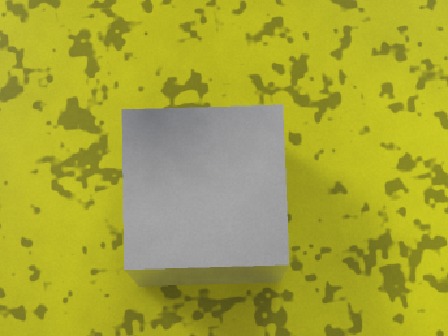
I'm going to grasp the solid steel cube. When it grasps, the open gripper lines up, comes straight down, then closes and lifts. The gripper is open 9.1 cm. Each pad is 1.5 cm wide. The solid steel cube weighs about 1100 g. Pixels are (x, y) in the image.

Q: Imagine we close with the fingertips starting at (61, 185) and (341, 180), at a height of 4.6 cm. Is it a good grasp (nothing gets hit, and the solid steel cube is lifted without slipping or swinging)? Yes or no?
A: Yes
